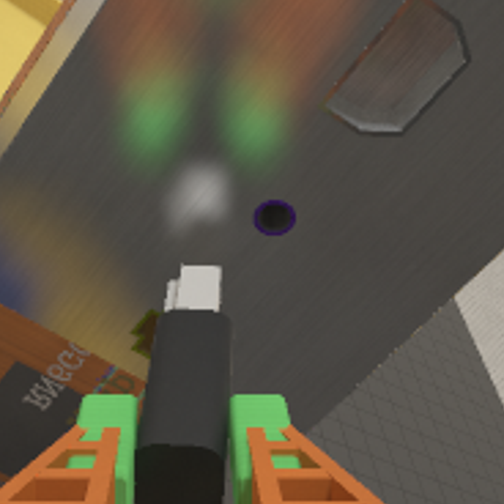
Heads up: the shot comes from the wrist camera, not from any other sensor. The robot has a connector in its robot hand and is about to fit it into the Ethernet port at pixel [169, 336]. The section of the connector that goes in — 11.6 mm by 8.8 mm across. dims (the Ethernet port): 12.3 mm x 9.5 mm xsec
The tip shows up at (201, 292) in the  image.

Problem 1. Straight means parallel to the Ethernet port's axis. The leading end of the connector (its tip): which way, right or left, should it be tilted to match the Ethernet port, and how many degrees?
Left, 2.1°

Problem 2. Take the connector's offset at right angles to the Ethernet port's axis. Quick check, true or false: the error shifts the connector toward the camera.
True

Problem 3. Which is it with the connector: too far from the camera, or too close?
Too close to the camera, 17 mm.

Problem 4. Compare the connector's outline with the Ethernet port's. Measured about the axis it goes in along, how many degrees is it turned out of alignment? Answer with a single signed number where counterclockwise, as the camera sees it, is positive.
+34.3 degrees

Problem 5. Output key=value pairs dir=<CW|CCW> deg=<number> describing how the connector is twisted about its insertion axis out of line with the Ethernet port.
dir=CCW deg=34.3

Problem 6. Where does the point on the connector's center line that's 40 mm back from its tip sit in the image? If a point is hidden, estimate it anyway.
(182, 454)

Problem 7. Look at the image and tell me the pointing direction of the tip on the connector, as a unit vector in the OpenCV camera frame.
[0.08, -0.55, 0.83]

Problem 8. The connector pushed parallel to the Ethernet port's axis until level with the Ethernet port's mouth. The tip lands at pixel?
(202, 264)

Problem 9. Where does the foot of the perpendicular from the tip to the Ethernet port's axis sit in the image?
(166, 365)
